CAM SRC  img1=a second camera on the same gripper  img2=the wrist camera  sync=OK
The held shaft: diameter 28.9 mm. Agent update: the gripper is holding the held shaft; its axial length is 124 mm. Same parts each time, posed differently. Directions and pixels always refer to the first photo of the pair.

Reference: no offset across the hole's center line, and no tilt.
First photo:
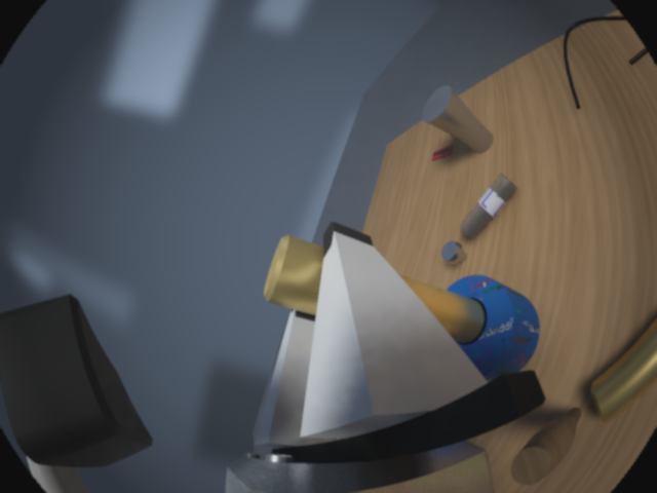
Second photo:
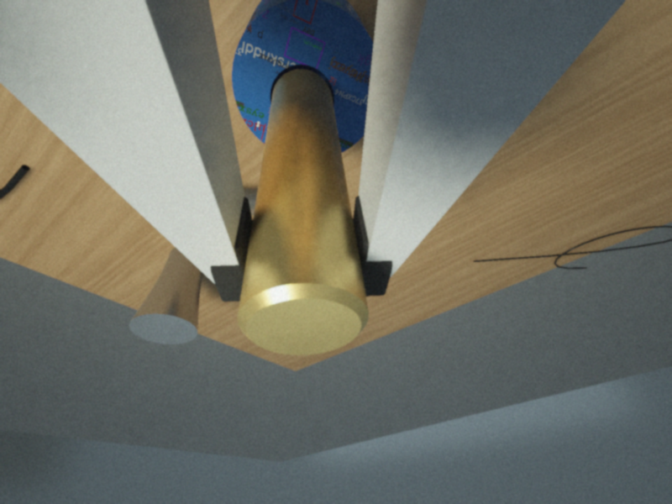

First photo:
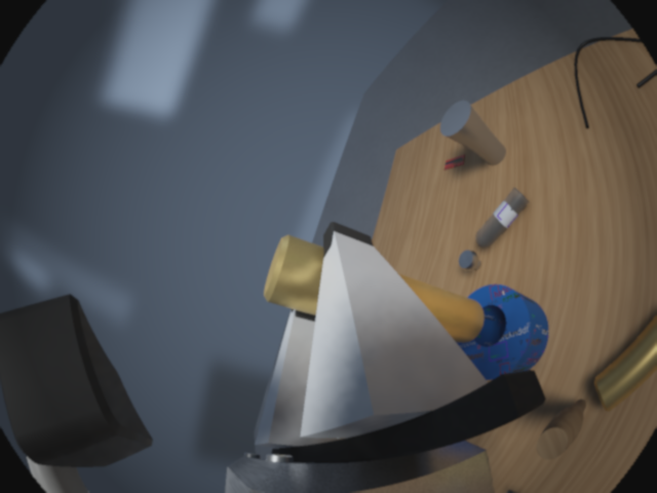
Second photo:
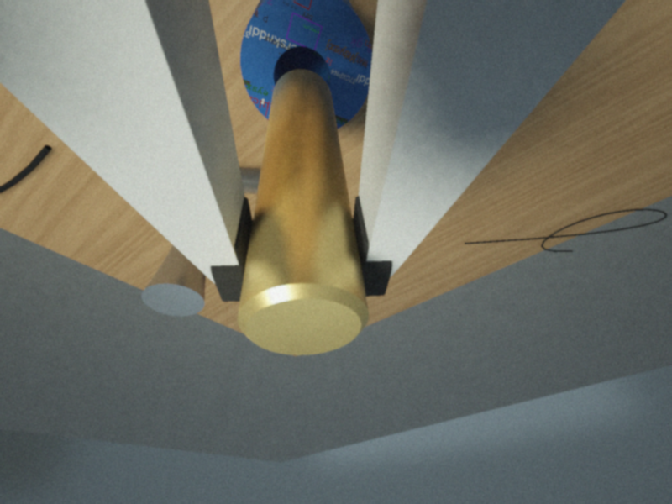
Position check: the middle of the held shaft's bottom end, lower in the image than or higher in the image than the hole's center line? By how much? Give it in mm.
0 mm
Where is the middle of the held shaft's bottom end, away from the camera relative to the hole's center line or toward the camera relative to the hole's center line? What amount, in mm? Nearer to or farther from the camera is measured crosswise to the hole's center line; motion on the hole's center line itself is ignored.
0 mm
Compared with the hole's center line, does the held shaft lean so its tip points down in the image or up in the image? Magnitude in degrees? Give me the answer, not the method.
0 degrees
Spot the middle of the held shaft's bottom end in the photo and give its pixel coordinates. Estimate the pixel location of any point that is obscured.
(467, 321)
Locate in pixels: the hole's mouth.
(488, 325)
